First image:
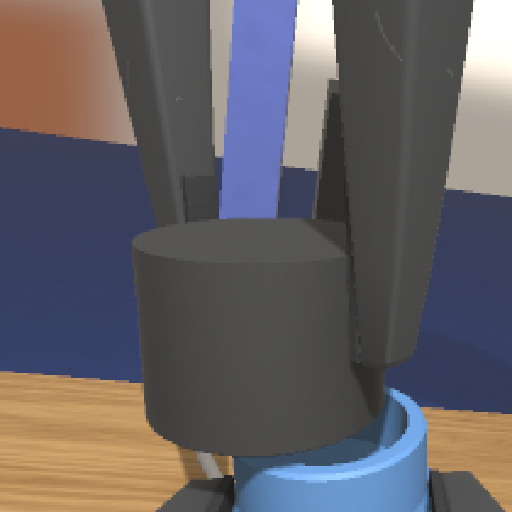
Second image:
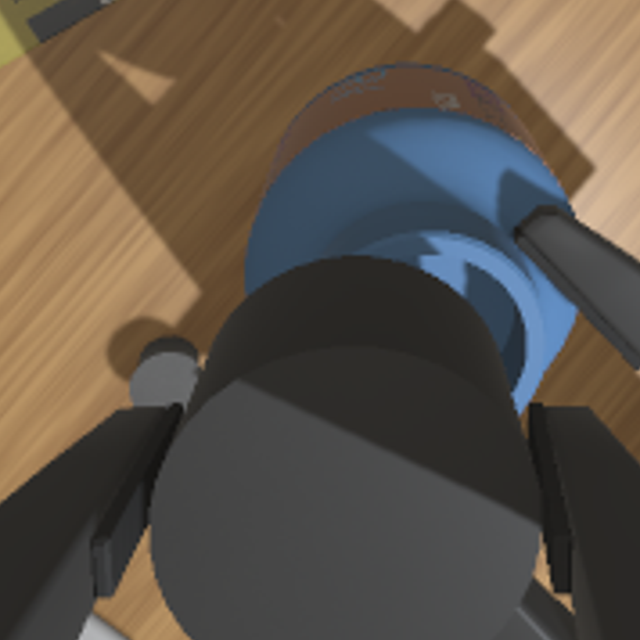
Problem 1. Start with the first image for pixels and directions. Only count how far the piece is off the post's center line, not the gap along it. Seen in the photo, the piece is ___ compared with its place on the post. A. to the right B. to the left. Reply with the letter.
B
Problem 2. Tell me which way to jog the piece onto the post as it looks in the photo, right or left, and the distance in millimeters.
Right, 10.5 millimeters
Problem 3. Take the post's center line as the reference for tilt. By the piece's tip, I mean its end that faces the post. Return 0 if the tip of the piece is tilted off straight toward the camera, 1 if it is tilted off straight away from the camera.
0
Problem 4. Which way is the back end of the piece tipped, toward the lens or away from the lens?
Away from the lens
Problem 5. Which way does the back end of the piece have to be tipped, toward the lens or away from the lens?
Toward the lens
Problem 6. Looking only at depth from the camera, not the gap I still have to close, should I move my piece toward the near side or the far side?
Toward the near side.
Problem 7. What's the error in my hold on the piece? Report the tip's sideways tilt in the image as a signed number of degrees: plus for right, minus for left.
-3°
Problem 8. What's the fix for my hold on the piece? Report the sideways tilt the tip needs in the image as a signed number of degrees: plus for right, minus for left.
3°
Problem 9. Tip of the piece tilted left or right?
Left
